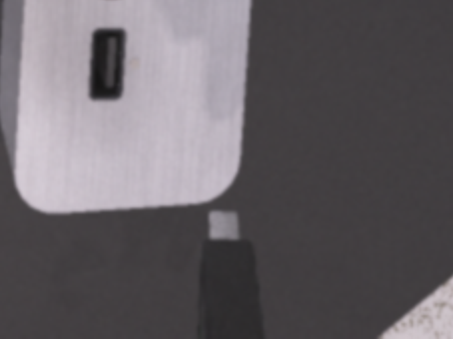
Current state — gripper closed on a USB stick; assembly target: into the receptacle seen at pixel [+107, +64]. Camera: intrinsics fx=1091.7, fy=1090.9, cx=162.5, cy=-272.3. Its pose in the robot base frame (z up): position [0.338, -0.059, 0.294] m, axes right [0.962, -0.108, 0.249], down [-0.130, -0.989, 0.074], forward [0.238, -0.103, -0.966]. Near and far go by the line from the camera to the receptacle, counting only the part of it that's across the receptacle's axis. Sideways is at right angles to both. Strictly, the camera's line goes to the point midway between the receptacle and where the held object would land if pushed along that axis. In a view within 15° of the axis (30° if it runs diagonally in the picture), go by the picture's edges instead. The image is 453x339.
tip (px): (222,245)
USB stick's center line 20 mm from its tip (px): (228,319)
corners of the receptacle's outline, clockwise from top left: (96,32), (122,31), (118,95), (92,96)
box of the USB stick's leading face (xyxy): [207, 210, 237, 280]
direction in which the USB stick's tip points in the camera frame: [0.01, -0.07, 1.00]
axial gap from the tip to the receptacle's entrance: 33.2 mm
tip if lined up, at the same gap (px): (148,139)
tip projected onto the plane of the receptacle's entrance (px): (171,155)

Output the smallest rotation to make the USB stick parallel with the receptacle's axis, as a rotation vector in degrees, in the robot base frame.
[2, 15, 0]

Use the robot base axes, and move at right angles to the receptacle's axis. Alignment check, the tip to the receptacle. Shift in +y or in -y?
+y

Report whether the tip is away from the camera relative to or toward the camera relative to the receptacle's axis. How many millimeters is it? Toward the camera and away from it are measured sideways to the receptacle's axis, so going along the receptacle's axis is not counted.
away, 23.4 mm

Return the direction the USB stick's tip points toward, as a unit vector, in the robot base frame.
[0.26, -0.03, -0.97]

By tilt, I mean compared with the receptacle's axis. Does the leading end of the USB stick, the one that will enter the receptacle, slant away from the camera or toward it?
away

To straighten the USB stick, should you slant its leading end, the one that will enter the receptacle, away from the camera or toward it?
toward
